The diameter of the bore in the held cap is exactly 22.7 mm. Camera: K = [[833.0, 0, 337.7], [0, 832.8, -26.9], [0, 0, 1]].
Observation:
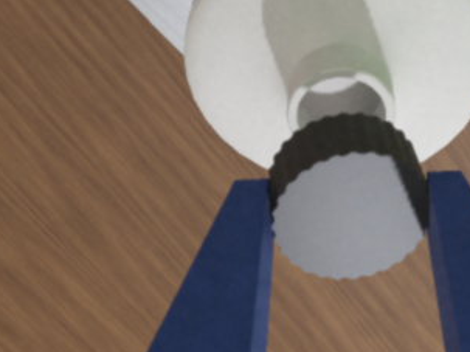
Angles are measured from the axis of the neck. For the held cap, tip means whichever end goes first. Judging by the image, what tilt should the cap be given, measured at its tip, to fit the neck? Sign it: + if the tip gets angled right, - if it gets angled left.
7°
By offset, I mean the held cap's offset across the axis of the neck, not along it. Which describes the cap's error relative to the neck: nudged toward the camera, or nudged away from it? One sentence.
It's nudged toward the camera.
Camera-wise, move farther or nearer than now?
Farther
